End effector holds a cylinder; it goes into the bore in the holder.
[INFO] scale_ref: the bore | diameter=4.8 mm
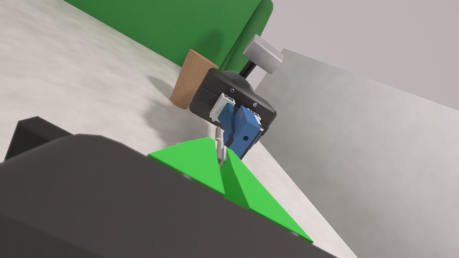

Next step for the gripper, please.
Shift the cylinder 21.1 mm to the right and 16.3 mm away from the viewer. Then guide it straight in.
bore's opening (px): (245, 138)
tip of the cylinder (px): (218, 129)
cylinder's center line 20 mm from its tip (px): (218, 140)
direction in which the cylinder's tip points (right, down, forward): [-0.05, -0.37, 0.93]
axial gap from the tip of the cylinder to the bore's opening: 10.4 mm
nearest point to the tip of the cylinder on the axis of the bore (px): (247, 143)
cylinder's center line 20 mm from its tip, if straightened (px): (218, 140)
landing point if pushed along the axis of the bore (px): (218, 124)
